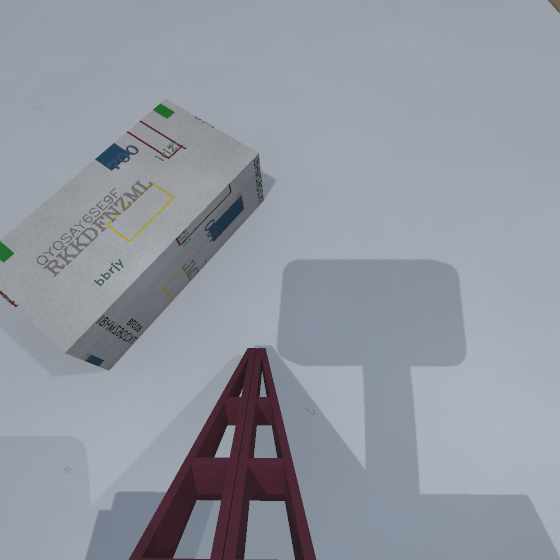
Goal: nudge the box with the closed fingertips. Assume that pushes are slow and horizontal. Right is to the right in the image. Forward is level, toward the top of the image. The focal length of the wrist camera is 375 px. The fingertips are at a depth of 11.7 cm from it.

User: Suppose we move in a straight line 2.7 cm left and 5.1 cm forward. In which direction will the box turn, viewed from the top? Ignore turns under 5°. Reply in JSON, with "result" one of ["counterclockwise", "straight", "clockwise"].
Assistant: {"result": "counterclockwise"}
